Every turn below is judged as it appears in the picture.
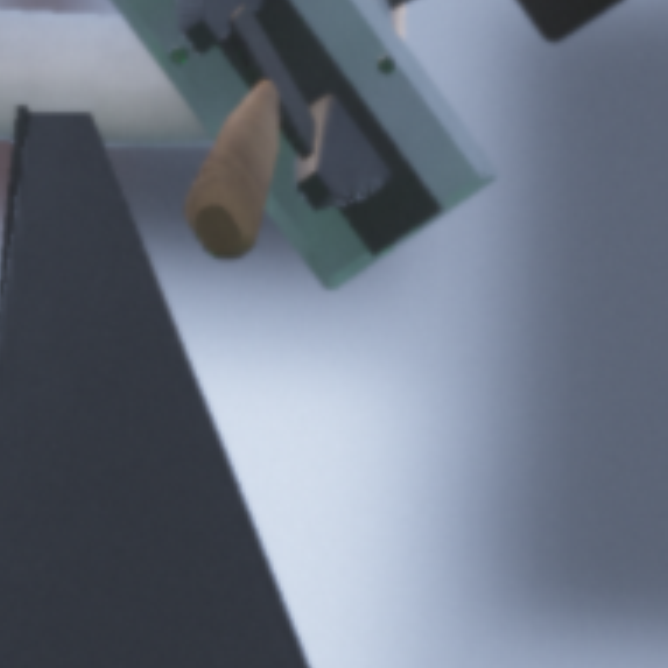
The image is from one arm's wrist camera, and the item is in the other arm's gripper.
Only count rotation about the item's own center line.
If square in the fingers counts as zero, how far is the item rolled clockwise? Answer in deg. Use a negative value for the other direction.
6

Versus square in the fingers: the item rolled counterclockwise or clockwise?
Clockwise
